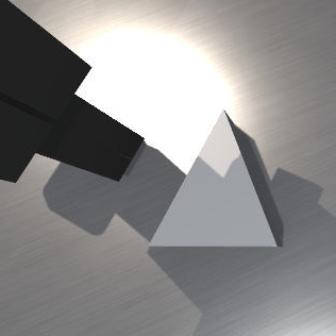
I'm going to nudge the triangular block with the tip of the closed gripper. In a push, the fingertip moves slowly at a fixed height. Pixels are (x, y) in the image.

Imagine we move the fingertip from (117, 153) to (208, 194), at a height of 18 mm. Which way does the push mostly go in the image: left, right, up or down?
right

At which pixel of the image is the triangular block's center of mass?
(223, 200)

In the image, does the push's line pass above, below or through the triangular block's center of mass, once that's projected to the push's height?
Through it

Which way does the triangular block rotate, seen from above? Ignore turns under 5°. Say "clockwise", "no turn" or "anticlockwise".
no turn
